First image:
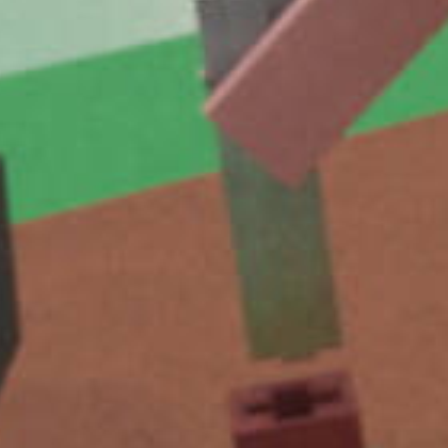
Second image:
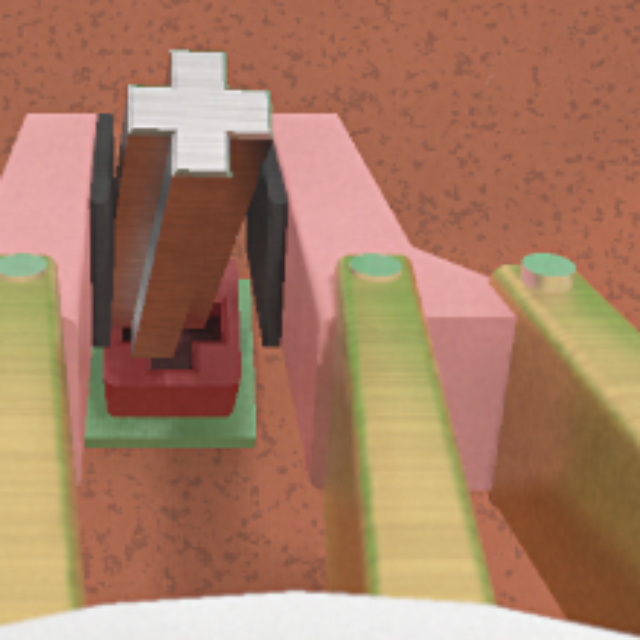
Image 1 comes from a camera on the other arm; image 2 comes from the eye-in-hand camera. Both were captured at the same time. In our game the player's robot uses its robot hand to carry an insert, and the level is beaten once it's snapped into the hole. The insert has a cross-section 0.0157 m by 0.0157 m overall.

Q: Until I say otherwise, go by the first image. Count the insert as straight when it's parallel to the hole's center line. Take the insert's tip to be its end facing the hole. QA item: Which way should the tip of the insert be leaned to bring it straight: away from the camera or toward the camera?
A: The tip should be leaned 5° away from the camera.
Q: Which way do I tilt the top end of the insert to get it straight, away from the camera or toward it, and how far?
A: Toward the camera, 5 degrees
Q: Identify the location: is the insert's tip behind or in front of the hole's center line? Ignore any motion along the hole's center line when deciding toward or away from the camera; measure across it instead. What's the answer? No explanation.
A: in front
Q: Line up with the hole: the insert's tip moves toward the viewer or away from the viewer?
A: away
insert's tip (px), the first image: [296, 350]
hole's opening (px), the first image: [291, 400]
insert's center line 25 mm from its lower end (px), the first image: [274, 205]
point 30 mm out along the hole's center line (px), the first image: [264, 234]
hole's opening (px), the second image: [171, 319]
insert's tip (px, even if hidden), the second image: [151, 309]
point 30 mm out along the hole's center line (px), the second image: [176, 243]
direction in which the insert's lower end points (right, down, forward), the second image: [-0.08, 0.42, 0.90]
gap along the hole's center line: 10.1 mm
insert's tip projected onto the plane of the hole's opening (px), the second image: [151, 332]
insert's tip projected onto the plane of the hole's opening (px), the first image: [305, 405]
